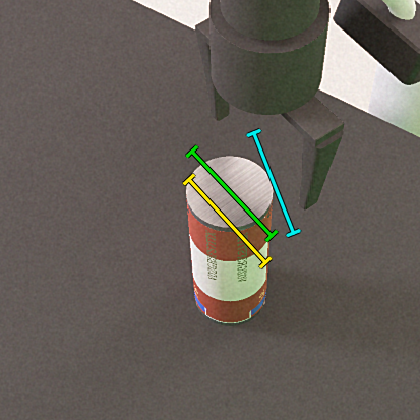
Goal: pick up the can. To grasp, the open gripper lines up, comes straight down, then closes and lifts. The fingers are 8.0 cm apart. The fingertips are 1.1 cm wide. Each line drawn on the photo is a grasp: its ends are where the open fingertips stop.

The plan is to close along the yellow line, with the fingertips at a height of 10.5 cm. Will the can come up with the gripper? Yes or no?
Yes
